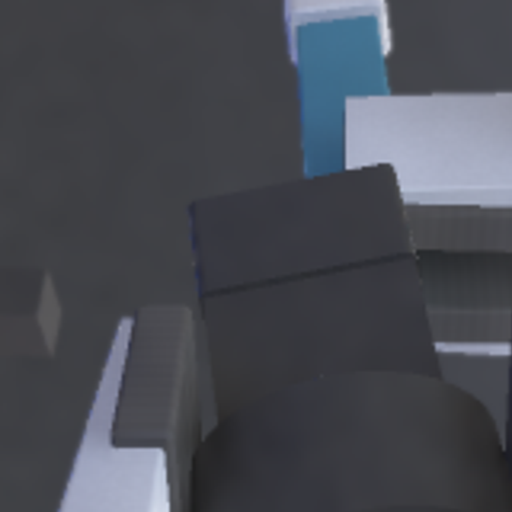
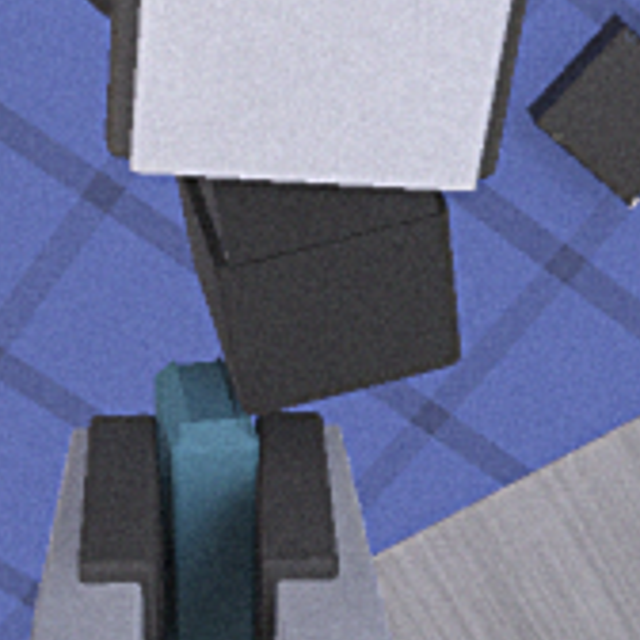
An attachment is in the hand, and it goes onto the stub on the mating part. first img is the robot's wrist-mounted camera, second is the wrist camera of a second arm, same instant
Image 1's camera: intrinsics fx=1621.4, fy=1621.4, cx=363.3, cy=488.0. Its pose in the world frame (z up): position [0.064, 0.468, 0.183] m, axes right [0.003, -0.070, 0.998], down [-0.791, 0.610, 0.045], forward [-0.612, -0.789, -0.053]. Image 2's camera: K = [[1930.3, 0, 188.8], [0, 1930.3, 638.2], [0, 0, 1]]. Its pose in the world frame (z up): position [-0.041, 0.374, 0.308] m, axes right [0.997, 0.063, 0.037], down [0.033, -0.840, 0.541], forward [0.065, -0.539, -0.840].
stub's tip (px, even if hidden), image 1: [366, 296]
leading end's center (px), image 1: [301, 239]
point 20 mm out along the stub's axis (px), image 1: [378, 409]
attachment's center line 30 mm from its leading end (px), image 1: [341, 452]
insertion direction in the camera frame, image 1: [-0.06, -0.67, 0.74]
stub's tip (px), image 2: [204, 390]
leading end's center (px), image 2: [322, 311]
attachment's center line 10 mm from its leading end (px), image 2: [305, 204]
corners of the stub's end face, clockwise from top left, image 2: [164, 360], [225, 354], [246, 423], [182, 429]
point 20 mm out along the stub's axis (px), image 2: [202, 150]
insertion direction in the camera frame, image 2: [0.01, 0.76, 0.65]
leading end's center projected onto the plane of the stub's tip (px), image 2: [321, 338]
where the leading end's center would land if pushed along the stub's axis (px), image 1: [301, 226]
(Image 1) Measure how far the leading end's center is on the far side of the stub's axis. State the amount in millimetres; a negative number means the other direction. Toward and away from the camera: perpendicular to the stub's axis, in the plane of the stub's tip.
-10
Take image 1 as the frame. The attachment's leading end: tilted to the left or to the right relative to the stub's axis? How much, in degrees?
left, 5 deg
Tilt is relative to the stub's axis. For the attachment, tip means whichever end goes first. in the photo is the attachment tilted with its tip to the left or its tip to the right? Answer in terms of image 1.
left
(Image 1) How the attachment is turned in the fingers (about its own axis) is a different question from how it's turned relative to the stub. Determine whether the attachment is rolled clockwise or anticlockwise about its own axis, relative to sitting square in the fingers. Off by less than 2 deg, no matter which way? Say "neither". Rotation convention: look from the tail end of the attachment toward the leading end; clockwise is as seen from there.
anticlockwise
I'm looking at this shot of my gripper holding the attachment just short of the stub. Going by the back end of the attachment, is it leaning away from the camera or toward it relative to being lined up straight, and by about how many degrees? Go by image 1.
Away from the camera, 10°
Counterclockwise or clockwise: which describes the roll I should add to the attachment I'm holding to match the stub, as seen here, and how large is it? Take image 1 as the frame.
Clockwise, 2°.
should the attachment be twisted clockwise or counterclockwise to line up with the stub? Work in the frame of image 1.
clockwise
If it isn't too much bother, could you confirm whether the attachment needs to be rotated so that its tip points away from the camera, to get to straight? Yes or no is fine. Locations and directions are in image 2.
No
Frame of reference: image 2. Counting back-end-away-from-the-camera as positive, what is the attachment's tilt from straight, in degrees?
-6 degrees
